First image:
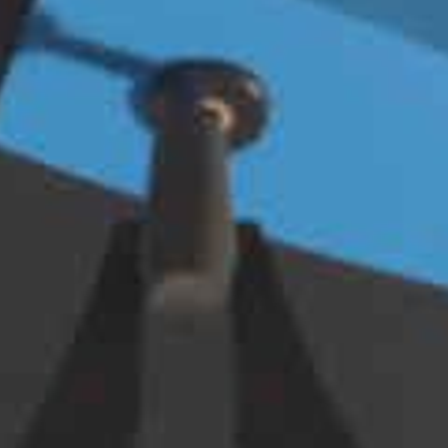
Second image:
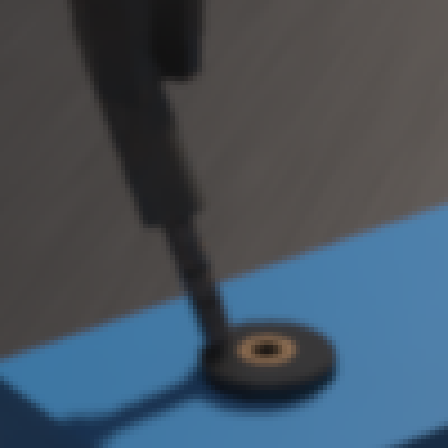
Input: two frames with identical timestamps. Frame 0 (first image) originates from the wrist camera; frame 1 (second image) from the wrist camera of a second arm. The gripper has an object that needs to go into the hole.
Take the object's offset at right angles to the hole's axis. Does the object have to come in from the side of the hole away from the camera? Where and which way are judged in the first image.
No
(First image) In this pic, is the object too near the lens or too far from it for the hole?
Too near
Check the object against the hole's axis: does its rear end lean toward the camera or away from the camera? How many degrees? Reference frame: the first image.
23.1 deg toward
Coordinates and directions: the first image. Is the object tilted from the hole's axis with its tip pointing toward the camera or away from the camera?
away
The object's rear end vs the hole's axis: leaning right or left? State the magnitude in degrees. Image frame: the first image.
2.3 deg right
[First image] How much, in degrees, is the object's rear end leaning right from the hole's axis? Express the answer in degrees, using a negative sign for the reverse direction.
2.3
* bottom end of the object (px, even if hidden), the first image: x=189, y=93
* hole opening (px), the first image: x=207, y=117
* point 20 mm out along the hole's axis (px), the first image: x=195, y=255
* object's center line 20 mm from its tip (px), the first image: x=188, y=167
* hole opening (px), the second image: x=266, y=350
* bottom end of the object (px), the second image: x=221, y=343
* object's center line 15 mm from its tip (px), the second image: x=172, y=207
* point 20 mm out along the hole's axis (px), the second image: x=258, y=173
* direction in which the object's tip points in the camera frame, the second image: [0.34, 0.94, -0.04]
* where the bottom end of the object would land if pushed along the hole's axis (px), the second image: x=221, y=348
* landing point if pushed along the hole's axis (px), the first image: x=189, y=89
